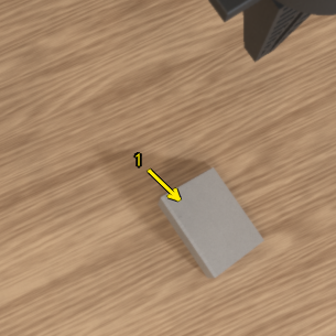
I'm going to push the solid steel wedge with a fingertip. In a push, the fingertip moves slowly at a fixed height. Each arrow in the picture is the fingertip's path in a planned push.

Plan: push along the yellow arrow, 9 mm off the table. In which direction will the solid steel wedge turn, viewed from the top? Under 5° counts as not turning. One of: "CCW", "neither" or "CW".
neither
